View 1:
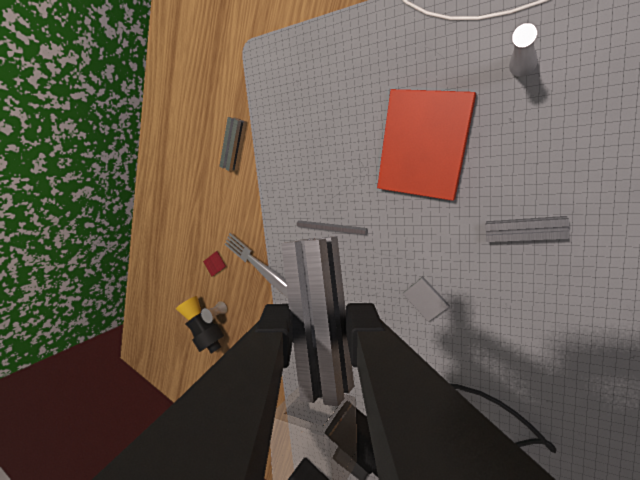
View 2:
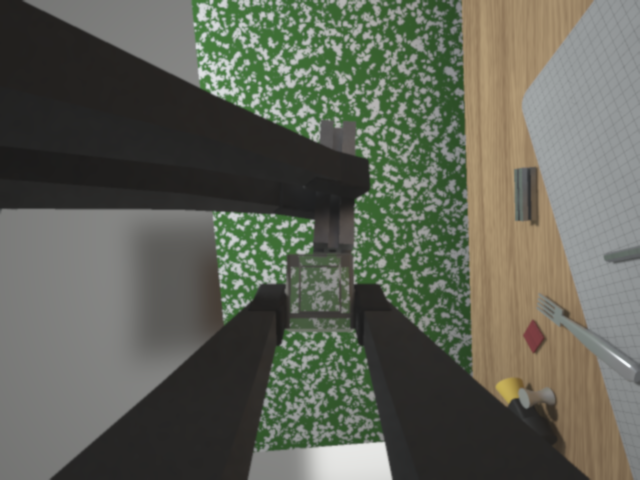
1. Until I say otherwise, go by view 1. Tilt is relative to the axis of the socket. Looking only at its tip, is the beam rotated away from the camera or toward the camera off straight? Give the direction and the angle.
Toward the camera, 6°

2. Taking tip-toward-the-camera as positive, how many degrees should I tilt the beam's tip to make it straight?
-6 degrees

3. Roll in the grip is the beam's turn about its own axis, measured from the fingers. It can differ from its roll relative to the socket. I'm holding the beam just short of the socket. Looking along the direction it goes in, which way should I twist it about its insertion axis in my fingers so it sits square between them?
Counterclockwise

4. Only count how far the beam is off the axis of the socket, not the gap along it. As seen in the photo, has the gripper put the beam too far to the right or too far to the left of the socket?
It has put it too far to the right.

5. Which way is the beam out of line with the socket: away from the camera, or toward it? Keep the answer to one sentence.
It is out of line away from the camera.

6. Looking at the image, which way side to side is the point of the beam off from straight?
Right

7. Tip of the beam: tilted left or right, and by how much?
Right by 5°

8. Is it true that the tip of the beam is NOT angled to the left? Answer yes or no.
yes
